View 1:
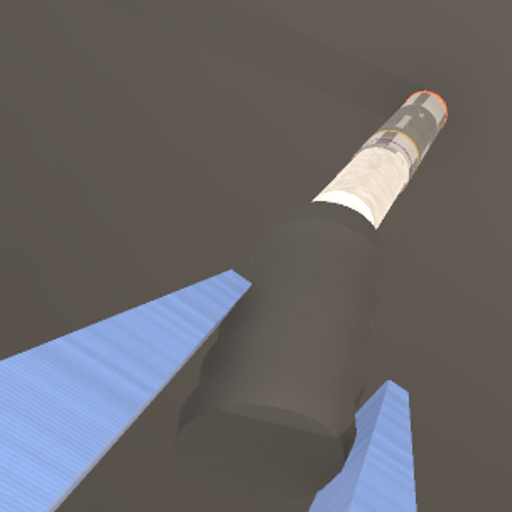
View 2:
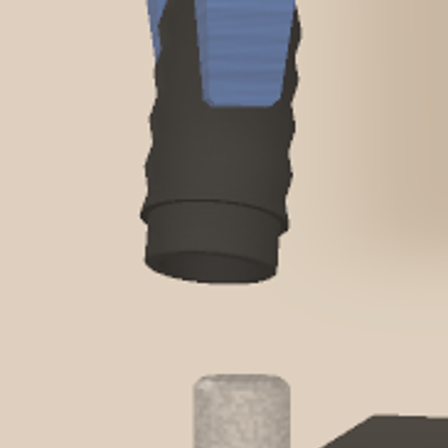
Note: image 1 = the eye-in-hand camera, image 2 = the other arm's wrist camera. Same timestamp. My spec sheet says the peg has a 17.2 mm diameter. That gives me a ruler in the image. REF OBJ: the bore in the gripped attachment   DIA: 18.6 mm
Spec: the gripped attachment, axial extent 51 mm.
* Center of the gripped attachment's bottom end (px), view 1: (326, 244)
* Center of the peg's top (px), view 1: (337, 225)
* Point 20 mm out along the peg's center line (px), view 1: (310, 260)
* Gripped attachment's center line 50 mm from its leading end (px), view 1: (263, 451)
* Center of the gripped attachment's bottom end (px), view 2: (210, 268)
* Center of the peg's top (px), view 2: (240, 377)
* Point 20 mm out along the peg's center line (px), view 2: (239, 266)
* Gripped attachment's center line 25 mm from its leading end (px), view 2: (220, 137)
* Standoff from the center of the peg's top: 20 mm
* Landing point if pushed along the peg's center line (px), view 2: (211, 378)
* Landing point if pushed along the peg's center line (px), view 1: (351, 211)
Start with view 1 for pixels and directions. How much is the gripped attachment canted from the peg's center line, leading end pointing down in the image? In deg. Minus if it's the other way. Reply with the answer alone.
-15.7
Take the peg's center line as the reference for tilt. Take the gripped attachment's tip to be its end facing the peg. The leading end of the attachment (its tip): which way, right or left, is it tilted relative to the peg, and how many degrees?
Left, 4.5°
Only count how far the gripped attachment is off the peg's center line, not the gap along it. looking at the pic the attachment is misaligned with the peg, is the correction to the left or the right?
to the left
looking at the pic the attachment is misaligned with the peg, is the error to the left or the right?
to the right
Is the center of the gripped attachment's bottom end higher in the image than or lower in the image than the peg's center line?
Higher
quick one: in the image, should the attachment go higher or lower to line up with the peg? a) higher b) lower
b
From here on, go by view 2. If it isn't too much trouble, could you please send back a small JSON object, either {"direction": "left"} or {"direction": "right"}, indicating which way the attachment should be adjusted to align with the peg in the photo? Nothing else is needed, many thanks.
{"direction": "right"}
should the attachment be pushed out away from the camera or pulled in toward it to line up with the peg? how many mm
pushed out away from the camera, 1 mm
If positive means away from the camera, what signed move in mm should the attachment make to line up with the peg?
+1 mm
